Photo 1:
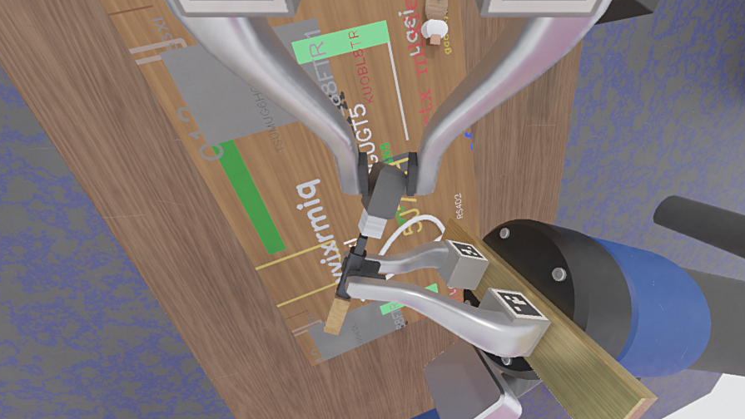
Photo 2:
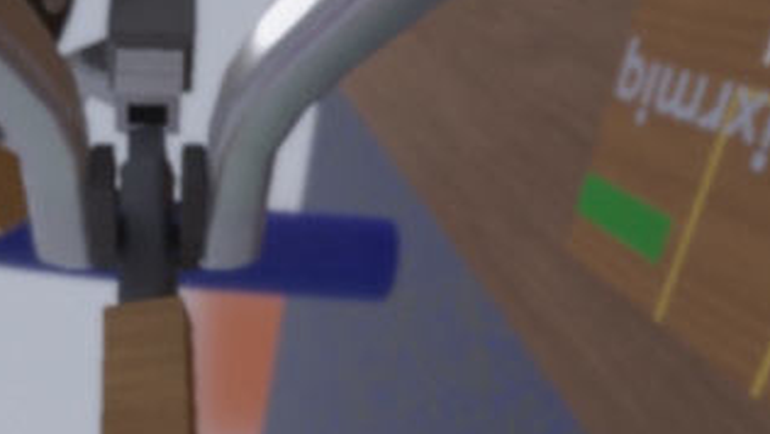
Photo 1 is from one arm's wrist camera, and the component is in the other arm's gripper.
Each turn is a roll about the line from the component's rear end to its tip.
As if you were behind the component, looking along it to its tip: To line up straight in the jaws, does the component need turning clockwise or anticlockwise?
Clockwise

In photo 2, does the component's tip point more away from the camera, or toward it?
Away
